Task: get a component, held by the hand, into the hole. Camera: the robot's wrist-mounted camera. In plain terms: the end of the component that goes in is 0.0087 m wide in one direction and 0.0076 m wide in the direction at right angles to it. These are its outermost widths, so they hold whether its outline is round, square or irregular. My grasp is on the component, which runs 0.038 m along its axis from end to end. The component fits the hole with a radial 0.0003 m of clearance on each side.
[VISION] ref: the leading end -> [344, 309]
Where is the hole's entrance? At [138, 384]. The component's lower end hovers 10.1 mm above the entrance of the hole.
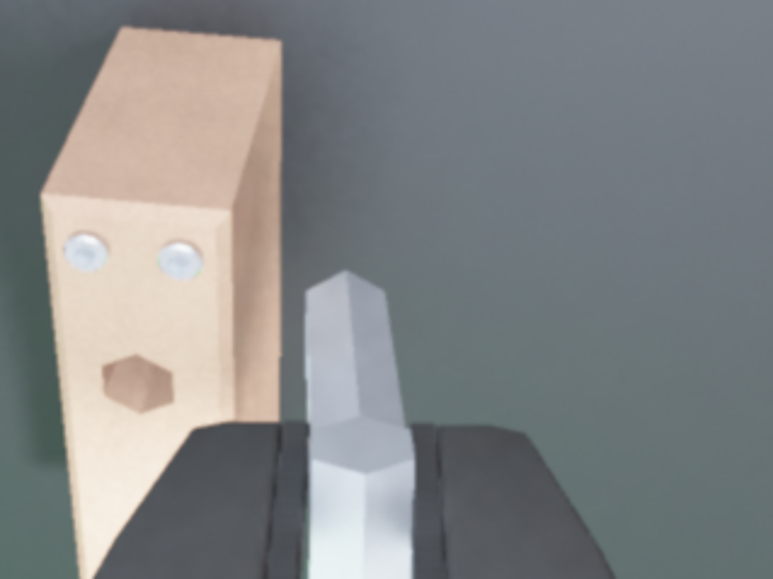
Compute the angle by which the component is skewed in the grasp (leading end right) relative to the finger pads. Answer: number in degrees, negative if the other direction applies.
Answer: -3
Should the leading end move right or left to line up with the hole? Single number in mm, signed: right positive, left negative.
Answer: -19.0
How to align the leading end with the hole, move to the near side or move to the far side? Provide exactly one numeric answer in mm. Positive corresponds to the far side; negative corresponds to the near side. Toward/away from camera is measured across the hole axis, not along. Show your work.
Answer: Leading end at [344, 309], hole at [138, 384]
Gap along the axis ≈ 10.1 mm
Pushed straight in, it lands at [355, 246]
Its miss has a component of 186.7 px to the near side
Scale that way ≈ 6.94 px/mm
Offset = 186.7 / 6.94 = 26.9 mm
=> +26.9
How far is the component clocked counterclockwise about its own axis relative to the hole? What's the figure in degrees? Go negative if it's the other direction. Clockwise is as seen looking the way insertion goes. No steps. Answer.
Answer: +1
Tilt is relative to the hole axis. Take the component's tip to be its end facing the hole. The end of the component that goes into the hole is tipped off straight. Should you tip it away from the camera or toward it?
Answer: toward
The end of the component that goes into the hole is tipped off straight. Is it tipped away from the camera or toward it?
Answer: away
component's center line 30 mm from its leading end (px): [358, 469]
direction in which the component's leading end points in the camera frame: [-0.06, -0.29, 0.96]
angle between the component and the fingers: 5 deg
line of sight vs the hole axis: 46 deg
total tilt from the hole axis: 18 deg
